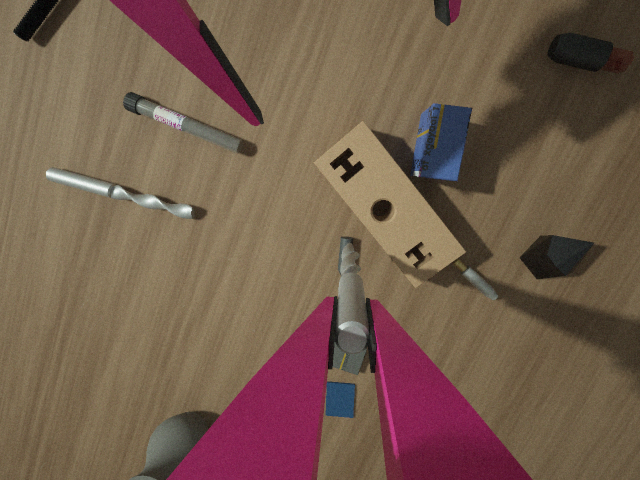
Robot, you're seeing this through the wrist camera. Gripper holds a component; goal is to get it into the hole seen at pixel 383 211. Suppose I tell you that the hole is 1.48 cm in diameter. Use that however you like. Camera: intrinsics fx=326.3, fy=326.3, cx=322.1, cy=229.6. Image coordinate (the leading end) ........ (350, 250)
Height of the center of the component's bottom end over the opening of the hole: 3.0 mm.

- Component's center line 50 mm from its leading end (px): (350, 272)
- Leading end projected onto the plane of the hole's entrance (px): (350, 249)
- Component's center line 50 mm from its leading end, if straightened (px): (350, 273)
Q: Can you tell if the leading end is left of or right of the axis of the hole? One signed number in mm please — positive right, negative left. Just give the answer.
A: -22
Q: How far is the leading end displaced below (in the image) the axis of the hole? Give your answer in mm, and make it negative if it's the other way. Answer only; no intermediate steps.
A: 27
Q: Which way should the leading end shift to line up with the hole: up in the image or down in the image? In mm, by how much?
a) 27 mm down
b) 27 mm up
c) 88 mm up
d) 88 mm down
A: b
